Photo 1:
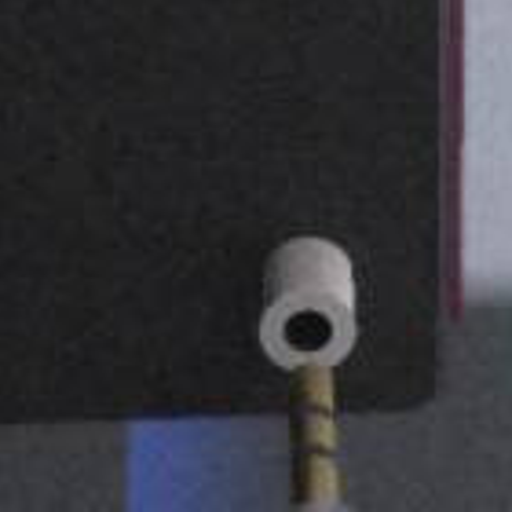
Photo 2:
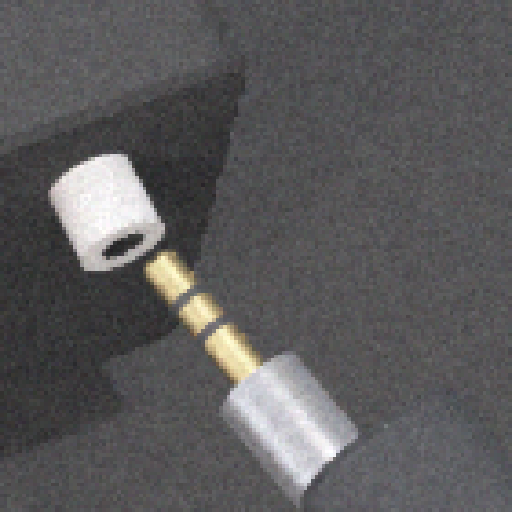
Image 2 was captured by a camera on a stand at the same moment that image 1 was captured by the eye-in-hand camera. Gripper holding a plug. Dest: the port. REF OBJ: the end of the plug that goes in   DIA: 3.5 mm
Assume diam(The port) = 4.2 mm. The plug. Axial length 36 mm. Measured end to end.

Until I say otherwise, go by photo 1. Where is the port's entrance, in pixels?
(308, 330)

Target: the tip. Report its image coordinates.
(309, 371)

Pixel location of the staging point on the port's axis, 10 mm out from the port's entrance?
(309, 420)

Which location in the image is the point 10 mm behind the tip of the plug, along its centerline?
(313, 487)

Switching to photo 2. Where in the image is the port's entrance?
(123, 245)

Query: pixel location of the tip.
(156, 260)

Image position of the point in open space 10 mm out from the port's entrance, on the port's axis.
(173, 345)

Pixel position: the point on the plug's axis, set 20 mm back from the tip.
(303, 439)

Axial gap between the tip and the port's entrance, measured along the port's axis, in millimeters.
2.4 mm

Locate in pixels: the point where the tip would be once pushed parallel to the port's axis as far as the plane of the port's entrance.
(144, 237)

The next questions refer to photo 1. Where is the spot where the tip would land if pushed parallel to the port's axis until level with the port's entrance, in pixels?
(309, 351)

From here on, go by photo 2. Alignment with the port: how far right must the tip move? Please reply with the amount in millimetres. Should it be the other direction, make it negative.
-2.0

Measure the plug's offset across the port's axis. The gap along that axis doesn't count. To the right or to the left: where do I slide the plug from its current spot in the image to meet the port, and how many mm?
To the left, 2.0 mm

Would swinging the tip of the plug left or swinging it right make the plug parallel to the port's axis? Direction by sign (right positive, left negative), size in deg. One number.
12.1
